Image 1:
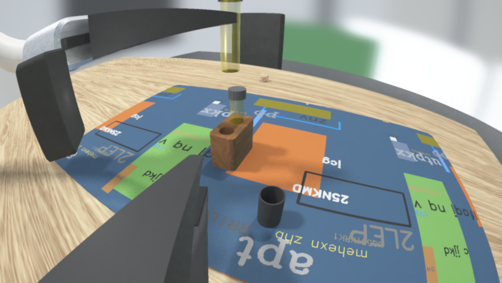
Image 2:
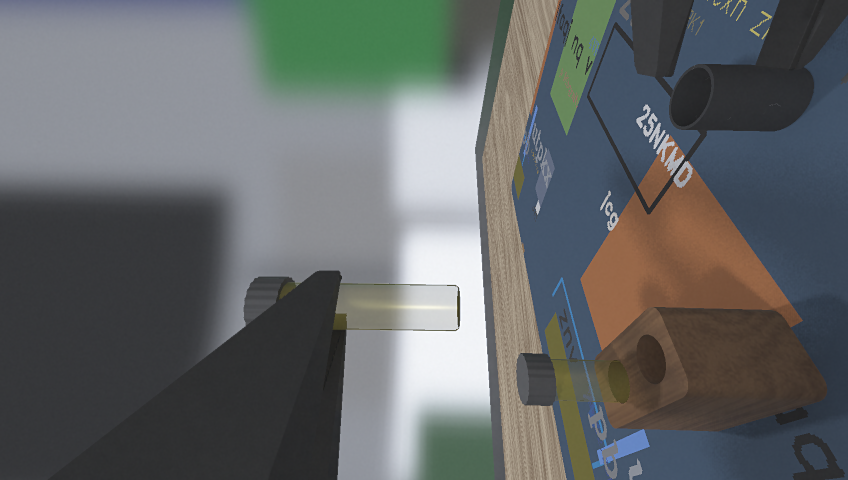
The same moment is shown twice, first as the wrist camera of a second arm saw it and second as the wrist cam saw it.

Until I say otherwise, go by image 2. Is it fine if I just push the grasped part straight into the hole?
No. Shift the grasped part 15 mm toward the bottom of the picture and 6 mm to the far side. Then slide it straight in.
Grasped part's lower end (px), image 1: (230, 70)
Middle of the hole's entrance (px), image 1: (226, 130)
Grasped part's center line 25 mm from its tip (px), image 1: (230, 41)
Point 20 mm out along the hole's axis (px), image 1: (226, 113)
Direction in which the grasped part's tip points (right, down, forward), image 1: [-0.02, 0.85, 0.53]
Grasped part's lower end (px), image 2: (458, 307)
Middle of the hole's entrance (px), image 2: (650, 358)
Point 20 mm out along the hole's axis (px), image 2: (591, 357)
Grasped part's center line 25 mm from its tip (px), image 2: (384, 306)
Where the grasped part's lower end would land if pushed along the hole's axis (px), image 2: (655, 312)
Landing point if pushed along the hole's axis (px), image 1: (231, 138)
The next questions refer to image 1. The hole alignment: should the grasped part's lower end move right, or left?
Left
